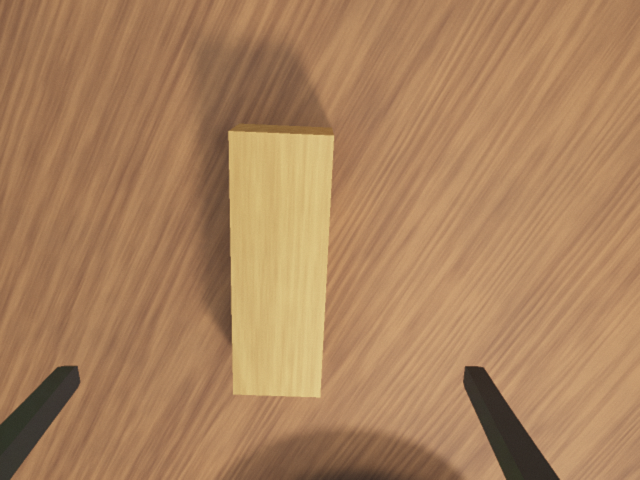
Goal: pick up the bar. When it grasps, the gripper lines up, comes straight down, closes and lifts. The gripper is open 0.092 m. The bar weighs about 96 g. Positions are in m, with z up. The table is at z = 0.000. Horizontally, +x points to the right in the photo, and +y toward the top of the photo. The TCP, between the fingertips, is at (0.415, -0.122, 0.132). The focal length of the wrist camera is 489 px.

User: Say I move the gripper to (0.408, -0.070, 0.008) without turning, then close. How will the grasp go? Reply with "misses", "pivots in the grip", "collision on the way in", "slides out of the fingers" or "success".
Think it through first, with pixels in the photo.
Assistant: Open fingertips: (173, 108) and (381, 109)
Their height above the table: 0.008 m
Way in: clear.
Between the pads: nothing. They close 0.004 m to the side of it.
Answer: misses
